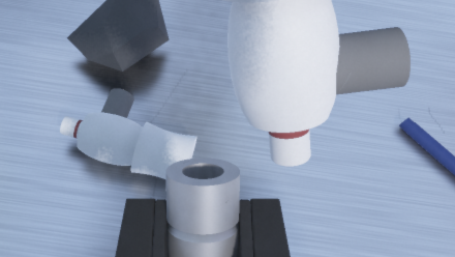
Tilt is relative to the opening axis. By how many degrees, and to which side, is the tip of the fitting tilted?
7° to the right
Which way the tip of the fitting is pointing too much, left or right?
It points too much to the right.
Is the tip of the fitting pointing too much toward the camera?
No
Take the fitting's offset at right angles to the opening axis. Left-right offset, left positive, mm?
-16 mm
